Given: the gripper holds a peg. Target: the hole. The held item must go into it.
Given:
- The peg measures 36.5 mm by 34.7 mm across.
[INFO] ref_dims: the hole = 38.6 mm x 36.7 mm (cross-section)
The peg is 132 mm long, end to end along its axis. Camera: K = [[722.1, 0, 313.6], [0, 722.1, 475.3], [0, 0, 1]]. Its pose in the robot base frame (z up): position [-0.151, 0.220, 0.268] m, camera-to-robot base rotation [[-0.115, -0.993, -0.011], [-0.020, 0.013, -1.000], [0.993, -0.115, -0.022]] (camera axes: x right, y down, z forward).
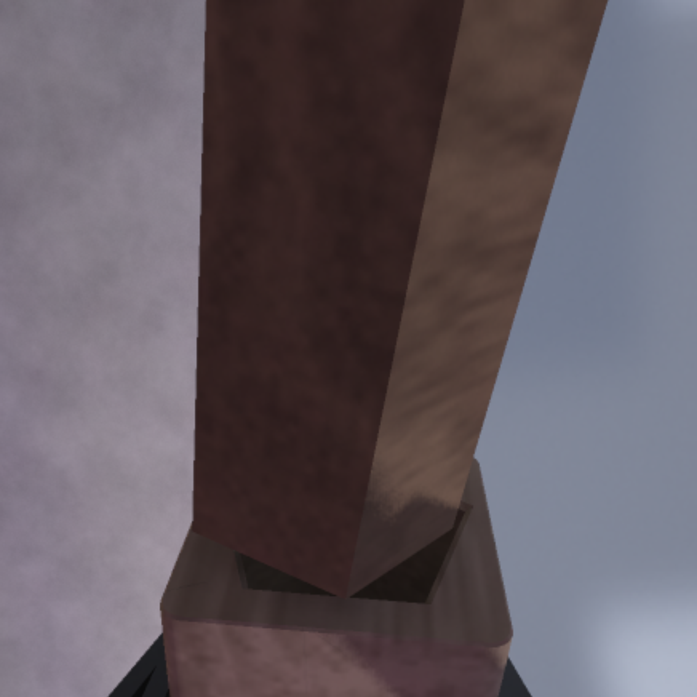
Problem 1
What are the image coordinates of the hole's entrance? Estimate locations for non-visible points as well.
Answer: x=343, y=520
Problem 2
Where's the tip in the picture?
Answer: x=319, y=507
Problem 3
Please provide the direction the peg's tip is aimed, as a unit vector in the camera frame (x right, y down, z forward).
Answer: [-0.12, 0.81, 0.57]
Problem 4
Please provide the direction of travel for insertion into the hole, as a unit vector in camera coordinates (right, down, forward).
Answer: [-0.03, 0.84, 0.53]
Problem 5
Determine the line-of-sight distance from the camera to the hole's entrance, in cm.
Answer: 11.1 cm
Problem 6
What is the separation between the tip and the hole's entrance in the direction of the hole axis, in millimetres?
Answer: 5.4 mm
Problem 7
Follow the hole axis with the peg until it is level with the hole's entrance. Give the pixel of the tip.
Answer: x=318, y=537
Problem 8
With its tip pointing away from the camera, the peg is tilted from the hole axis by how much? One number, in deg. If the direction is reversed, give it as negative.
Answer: 3
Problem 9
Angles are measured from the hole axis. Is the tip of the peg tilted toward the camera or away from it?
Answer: away
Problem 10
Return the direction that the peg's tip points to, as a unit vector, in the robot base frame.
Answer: [-0.80, -0.56, -0.22]
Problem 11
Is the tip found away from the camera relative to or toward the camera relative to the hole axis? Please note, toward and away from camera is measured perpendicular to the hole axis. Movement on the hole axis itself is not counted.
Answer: Toward
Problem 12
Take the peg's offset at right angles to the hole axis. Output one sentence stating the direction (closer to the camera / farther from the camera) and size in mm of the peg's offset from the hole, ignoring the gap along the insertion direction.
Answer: The peg is 4.6 mm closer to the camera.
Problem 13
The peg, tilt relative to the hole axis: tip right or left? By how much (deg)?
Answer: Left, 5°
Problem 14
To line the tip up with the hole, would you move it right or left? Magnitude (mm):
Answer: Right, 3.7 mm
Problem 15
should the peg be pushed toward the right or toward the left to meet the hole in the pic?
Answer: toward the right
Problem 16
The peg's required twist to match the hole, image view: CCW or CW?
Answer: CCW
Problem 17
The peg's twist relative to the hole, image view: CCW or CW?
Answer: CW
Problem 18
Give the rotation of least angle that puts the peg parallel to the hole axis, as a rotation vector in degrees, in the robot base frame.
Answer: [-2, 4, -3]
